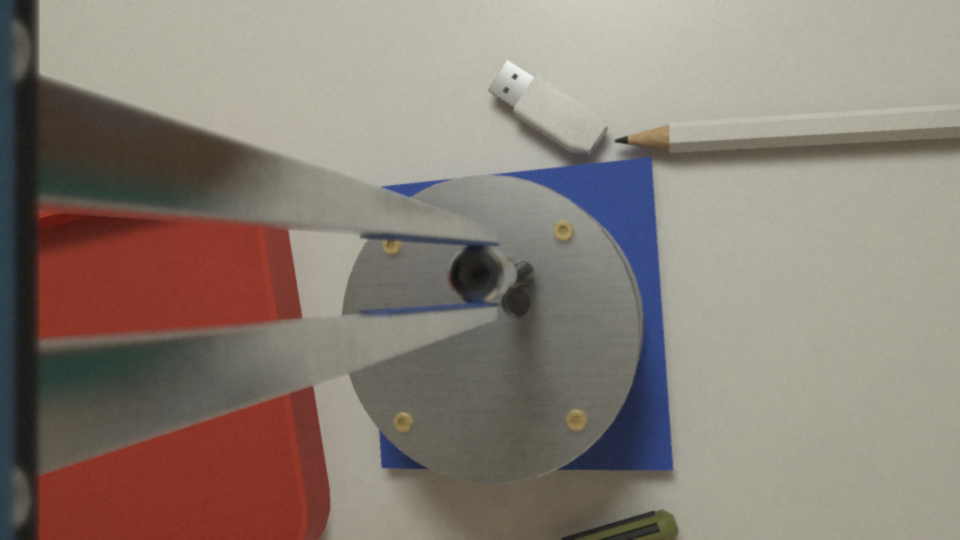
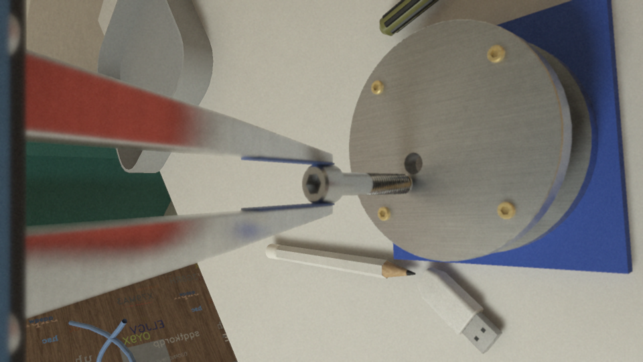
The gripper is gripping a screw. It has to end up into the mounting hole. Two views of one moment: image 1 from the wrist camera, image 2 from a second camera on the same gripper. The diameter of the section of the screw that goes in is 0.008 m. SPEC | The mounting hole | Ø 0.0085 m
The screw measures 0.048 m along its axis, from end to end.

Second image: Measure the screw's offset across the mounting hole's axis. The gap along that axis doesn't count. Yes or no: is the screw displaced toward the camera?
No
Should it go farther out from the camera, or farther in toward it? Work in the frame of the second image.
Farther in toward the camera, 2 mm.
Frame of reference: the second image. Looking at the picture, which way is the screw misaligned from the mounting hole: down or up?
Down
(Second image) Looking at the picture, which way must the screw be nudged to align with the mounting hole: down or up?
Up
